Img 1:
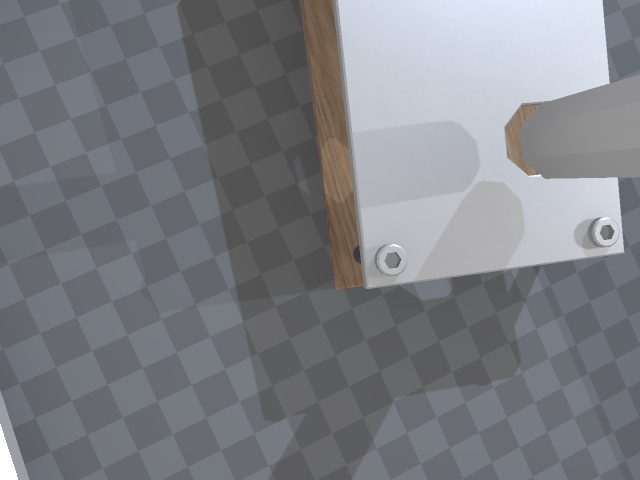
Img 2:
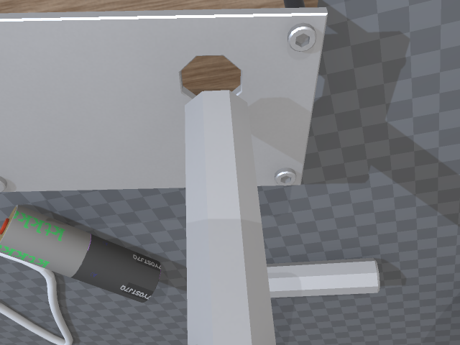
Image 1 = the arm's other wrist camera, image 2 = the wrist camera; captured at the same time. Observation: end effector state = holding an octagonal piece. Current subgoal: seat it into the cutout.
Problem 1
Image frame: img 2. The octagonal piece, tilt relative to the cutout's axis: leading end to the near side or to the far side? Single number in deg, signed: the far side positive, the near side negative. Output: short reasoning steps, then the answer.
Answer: If it were straight, the octagonal piece would be seen about 40° from end-on
It's seen about 47° from end-on
Its tail end leans 47 - 40 = 7° to the far side, so its leading end points to the near side
Answer: -7
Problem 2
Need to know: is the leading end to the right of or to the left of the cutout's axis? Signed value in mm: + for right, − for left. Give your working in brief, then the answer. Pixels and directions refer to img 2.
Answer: Leading end at (216, 109), cutout at (211, 82)
Gap along the axis ≈ 8.9 mm
Pushed straight in, it lands at (216, 87)
Its miss has a component of 5.0 px right
Scale that way ≈ 3.89 px/mm
Offset = 5.0 / 3.89 = 1.3 mm
Answer: 1.3
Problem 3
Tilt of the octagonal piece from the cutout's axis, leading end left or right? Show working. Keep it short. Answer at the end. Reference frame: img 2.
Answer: Leading end at (216, 109)
50 mm back along its center line: (229, 309)
If it were straight, that would be at (216, 296)
The difference has a component of 12.8 px right
At about 5.6 px/mm, that's 12.8 / 5.6 = 2.3 mm
Its tail end leans asin(2.3 / 50) = 3° that way, so its leading end points left
Answer: Left
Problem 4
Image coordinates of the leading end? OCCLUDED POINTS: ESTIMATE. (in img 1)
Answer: (555, 140)
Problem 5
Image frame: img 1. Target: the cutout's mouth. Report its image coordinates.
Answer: (539, 139)
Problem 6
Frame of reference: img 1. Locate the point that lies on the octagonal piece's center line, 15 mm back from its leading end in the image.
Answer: (591, 134)
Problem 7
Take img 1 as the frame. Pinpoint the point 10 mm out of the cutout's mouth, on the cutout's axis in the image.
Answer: (565, 133)
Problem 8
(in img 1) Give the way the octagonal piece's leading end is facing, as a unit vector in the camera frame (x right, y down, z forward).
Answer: [-0.08, -0.09, 0.99]
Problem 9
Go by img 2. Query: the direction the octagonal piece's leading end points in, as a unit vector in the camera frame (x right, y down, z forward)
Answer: [-0.07, -0.81, 0.58]
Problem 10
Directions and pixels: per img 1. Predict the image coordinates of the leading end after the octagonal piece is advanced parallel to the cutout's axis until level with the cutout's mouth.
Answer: (532, 145)
